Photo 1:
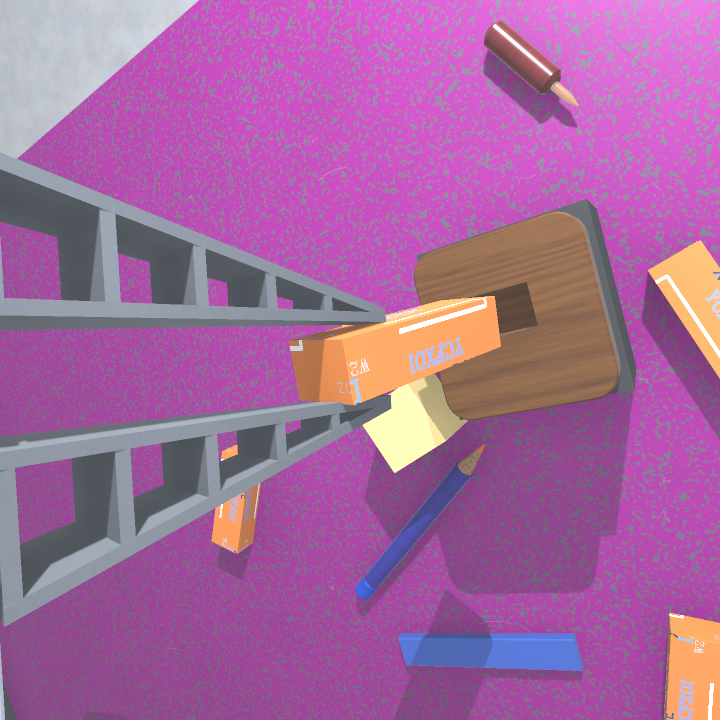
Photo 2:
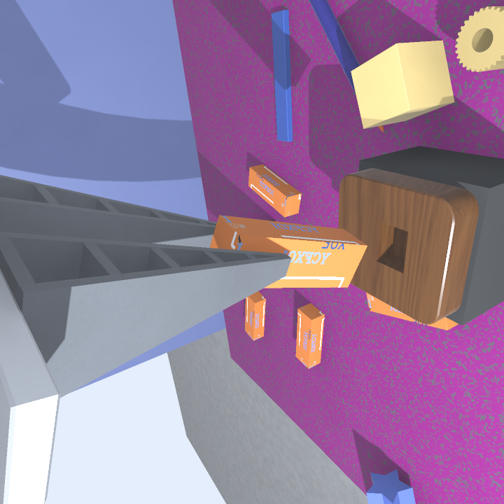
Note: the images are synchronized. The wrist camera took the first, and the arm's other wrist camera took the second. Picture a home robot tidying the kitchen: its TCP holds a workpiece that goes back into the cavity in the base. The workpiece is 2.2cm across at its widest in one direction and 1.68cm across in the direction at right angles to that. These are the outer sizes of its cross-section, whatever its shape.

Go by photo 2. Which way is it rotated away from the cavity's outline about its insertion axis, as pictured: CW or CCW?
CW
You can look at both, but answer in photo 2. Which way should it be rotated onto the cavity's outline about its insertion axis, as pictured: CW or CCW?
CCW
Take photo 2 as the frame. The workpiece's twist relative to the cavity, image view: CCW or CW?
CW
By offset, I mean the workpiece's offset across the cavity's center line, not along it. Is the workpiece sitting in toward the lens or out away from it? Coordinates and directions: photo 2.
in
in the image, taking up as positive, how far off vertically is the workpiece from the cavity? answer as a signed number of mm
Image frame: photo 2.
+3 mm
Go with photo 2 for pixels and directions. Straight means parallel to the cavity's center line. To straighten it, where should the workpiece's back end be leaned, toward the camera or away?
It should be leaned away from the camera.
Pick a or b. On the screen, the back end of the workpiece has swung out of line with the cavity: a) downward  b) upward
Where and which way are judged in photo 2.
b
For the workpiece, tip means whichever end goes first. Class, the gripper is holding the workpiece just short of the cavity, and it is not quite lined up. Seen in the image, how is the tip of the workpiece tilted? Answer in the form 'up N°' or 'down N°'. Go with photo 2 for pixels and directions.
down 16°
